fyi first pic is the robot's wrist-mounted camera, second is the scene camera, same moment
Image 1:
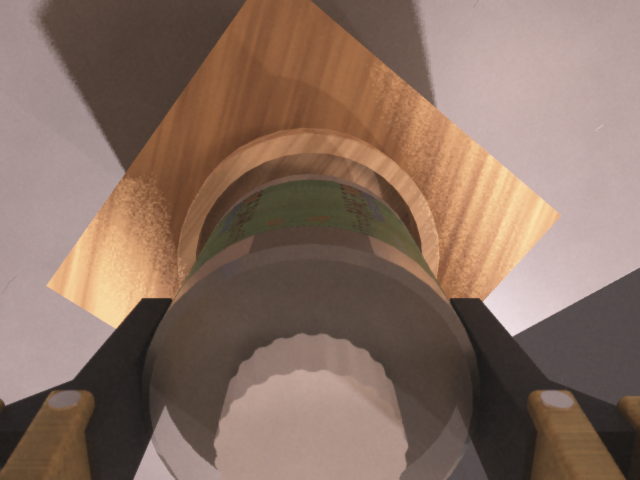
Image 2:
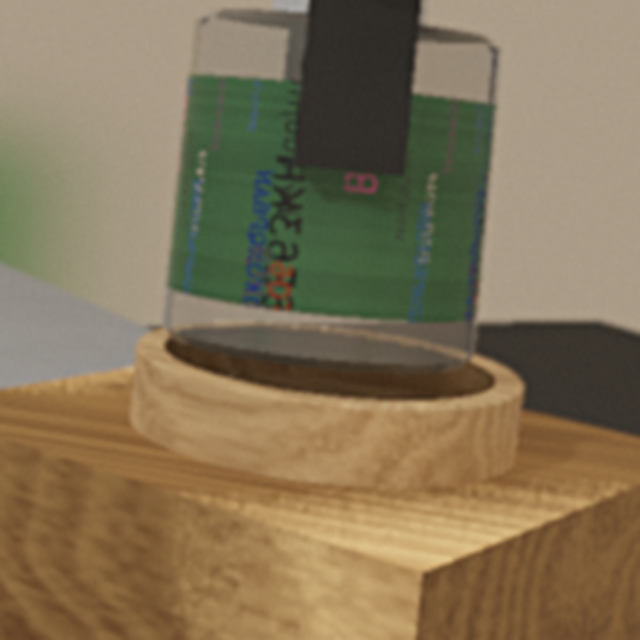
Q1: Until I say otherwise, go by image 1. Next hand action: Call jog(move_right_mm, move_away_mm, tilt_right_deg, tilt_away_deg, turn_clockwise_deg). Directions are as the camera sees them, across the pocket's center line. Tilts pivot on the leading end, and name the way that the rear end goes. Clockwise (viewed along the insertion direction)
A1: jog(0.5, -2.9, 4, 1, 0)
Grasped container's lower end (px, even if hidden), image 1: (310, 277)
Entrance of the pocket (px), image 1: (310, 266)
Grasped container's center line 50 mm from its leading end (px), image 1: (310, 365)
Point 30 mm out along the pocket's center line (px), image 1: (318, 308)
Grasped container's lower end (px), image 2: (316, 348)
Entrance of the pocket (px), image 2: (329, 360)
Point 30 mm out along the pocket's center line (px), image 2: (344, 214)
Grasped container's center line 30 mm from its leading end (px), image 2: (330, 201)
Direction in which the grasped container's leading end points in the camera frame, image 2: [-0.10, 0.99, -0.05]
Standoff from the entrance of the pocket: 2.2 mm
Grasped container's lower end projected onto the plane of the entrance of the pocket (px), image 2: (315, 359)
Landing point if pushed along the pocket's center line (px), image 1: (310, 275)
